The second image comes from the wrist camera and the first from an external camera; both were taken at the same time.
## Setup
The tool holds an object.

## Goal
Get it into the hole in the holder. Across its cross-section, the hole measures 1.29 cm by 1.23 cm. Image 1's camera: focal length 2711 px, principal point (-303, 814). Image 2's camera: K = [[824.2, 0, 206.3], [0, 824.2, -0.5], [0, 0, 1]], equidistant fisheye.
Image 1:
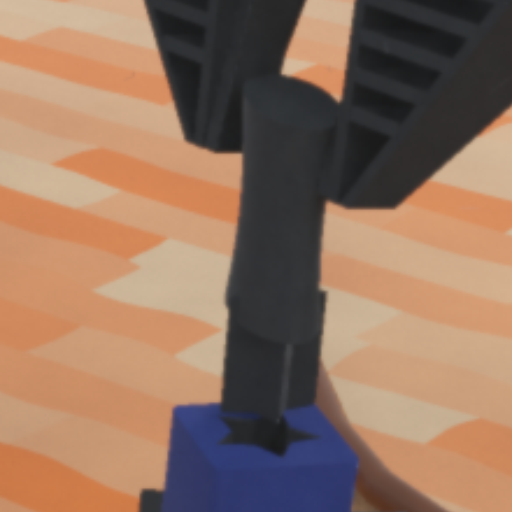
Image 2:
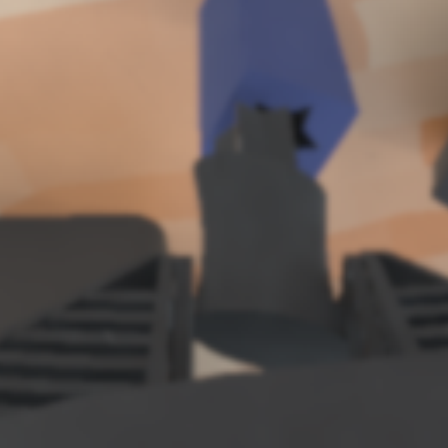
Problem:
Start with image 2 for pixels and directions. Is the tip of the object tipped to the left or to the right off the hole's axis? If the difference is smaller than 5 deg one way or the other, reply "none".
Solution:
none
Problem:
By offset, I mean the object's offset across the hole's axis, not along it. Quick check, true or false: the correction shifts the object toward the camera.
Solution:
False
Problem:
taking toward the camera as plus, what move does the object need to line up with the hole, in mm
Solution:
-3.0 mm
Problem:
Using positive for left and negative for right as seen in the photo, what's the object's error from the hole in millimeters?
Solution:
+3.2 mm
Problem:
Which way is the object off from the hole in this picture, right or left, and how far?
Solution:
Left, 3.2 mm
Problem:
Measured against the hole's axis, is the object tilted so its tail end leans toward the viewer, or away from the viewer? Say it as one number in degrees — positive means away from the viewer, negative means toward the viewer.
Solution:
1
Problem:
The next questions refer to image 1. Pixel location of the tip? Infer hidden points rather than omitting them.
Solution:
(262, 402)
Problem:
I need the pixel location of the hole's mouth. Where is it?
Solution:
(264, 433)
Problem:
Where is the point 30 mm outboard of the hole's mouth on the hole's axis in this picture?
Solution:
(293, 204)
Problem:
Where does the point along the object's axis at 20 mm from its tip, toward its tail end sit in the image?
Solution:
(277, 253)
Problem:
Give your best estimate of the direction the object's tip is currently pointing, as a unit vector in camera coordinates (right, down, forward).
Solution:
[0.02, 0.84, 0.55]
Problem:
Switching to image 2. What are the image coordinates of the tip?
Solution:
(257, 130)
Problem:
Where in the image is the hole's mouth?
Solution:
(278, 134)
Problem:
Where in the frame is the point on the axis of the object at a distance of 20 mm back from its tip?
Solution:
(264, 225)
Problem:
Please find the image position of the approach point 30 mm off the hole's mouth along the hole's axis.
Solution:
(298, 280)
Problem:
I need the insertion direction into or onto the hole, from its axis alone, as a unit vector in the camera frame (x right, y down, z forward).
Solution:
[-0.01, -0.48, 0.88]
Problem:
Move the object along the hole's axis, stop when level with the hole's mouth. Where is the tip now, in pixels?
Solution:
(256, 121)
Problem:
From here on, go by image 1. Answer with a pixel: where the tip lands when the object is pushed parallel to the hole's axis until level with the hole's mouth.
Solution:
(260, 418)
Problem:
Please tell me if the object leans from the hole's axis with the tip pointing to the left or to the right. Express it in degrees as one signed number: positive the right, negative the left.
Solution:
1
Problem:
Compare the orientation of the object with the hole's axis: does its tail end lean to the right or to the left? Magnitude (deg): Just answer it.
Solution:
1 deg left
